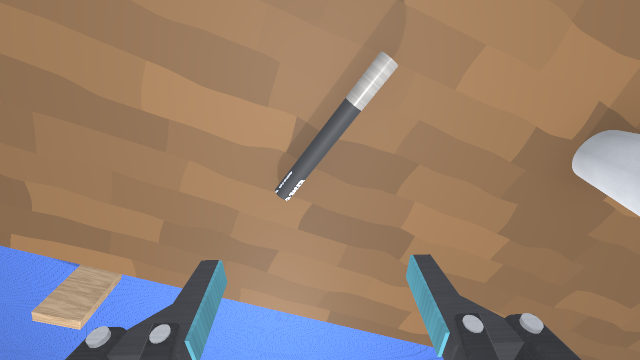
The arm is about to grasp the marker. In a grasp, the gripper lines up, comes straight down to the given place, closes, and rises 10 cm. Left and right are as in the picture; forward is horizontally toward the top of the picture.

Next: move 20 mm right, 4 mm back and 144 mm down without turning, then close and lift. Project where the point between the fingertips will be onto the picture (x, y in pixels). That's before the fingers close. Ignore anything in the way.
(338, 142)

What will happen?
It's held firmly, and lifts cleanly.

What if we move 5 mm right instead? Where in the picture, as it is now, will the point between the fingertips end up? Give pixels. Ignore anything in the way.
(329, 268)

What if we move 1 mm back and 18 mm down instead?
(316, 236)
